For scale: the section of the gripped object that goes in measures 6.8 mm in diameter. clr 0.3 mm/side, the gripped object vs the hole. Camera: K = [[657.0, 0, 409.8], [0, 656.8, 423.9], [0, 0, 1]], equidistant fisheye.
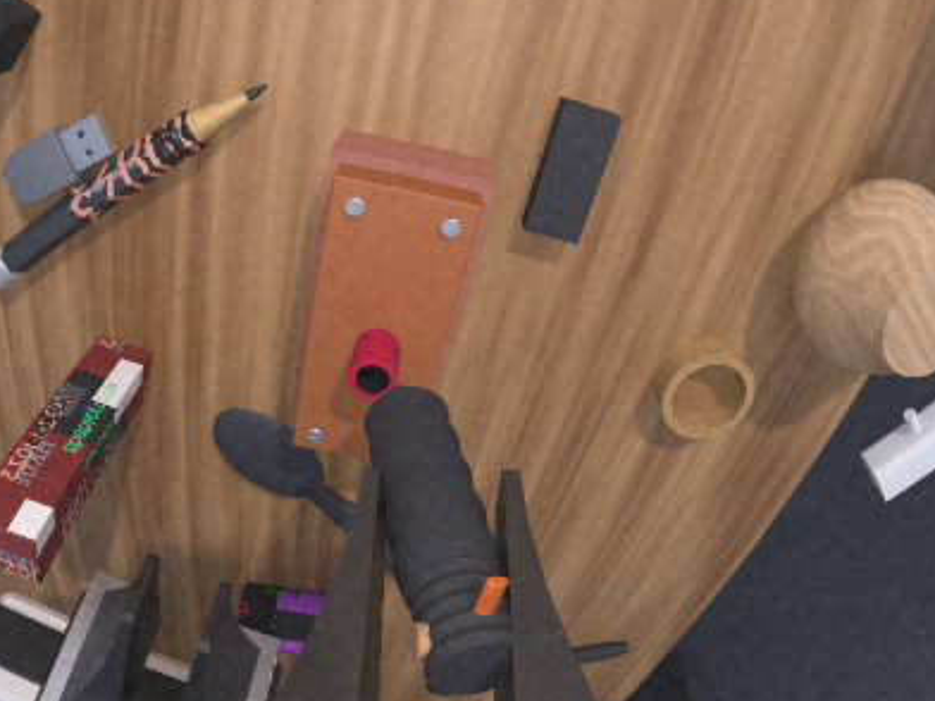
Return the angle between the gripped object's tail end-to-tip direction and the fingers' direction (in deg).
23
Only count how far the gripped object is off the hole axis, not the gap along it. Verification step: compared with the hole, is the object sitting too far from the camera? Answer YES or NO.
NO
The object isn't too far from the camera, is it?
No, it isn't.
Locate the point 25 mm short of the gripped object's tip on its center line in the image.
(424, 482)
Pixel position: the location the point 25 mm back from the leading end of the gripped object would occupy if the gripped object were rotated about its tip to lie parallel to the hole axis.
(390, 483)
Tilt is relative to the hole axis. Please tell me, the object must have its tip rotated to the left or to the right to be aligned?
To the right.
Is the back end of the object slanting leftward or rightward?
It slants rightward.
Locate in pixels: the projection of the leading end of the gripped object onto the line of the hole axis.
(368, 404)
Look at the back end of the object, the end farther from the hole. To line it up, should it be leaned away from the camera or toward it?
Away
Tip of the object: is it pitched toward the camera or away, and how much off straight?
Away, 2°
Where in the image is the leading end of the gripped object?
(399, 397)
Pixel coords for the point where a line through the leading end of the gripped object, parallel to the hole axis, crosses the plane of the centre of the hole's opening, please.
(402, 372)
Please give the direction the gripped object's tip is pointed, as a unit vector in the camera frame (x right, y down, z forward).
[-0.17, -0.60, 0.78]
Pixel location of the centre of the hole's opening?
(372, 379)
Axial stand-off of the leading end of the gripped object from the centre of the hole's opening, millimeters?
9 mm
